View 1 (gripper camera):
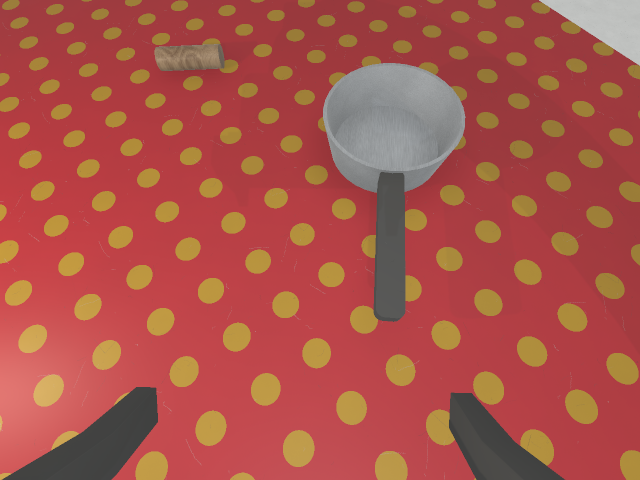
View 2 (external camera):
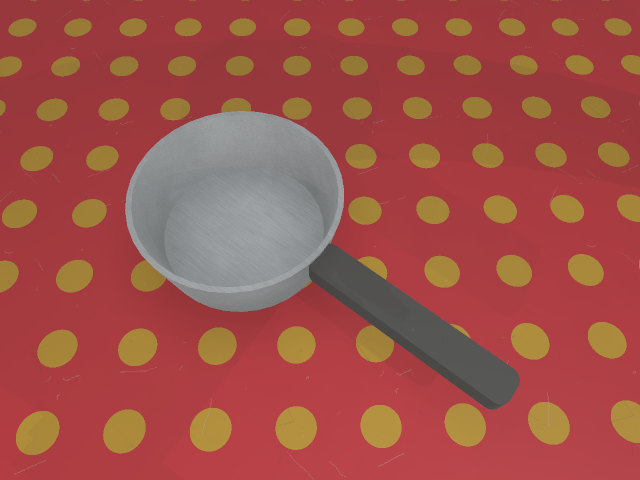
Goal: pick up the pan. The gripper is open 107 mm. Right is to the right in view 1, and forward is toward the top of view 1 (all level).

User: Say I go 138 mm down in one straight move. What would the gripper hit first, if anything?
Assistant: Nothing
